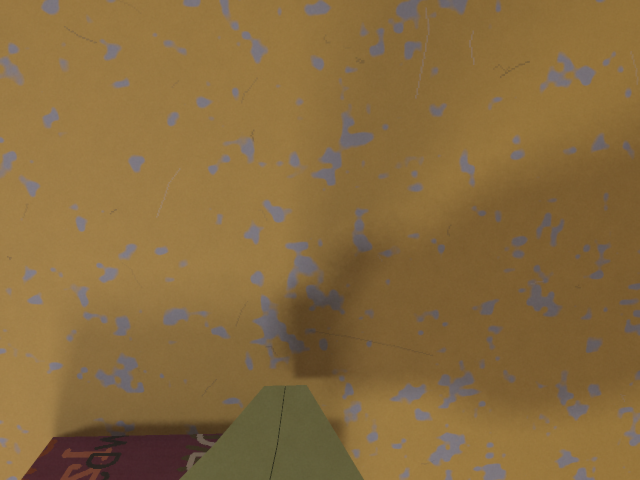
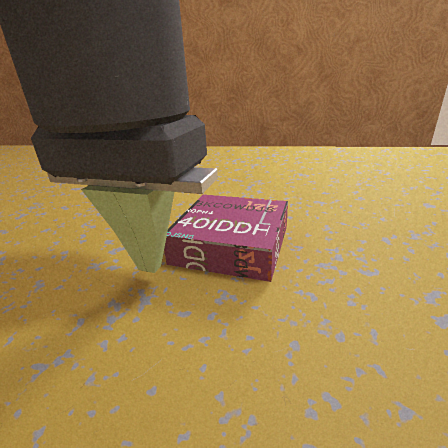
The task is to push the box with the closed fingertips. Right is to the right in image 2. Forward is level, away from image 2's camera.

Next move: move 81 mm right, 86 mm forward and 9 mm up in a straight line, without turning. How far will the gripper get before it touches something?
About 18 mm
